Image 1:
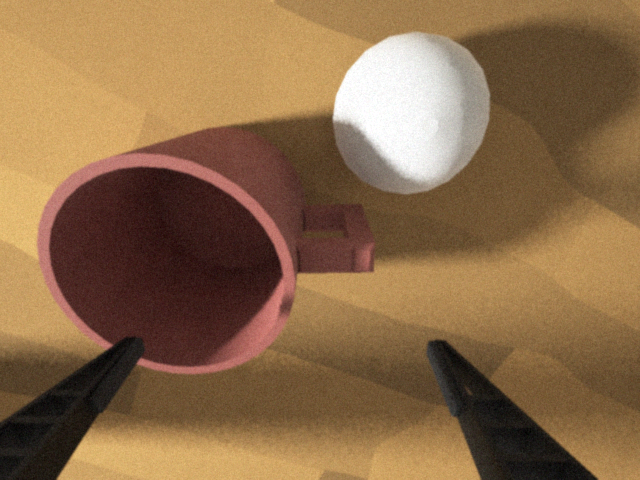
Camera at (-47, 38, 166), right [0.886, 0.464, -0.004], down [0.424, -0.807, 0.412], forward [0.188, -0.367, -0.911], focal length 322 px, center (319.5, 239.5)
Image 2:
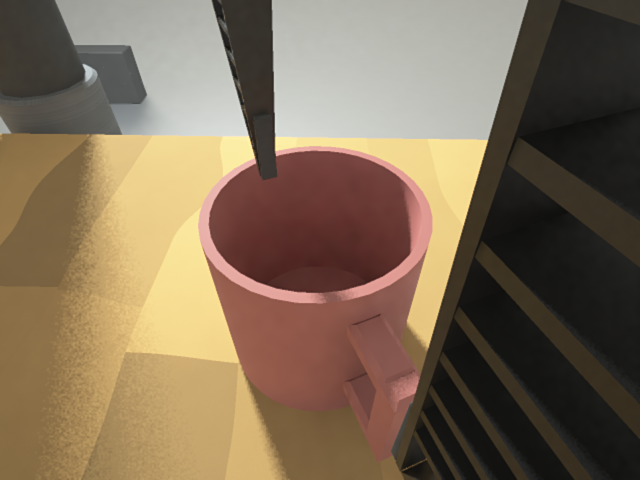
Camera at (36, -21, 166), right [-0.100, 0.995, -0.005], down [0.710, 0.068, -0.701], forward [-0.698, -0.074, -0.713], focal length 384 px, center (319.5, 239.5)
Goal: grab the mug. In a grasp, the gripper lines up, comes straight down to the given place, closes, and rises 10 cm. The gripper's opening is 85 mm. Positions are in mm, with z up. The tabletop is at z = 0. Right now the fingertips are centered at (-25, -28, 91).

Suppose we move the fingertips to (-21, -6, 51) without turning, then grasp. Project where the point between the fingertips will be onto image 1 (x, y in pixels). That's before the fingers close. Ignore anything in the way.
(328, 237)

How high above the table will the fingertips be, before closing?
51 mm

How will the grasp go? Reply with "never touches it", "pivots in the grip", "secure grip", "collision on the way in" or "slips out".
secure grip

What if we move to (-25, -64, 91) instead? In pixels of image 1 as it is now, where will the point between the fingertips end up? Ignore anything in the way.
(241, 416)

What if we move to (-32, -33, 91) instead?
(257, 347)

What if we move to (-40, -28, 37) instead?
(266, 246)

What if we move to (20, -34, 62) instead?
(382, 344)
